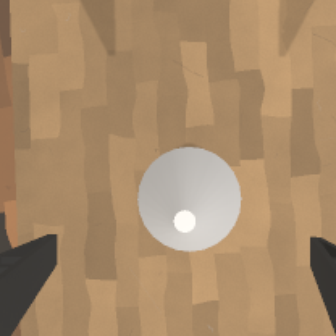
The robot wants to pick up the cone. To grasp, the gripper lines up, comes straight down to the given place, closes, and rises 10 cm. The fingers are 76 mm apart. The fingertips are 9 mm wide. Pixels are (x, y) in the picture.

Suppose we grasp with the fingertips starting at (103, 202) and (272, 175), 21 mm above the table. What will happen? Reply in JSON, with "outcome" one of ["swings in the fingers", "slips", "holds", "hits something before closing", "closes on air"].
{"outcome": "slips"}
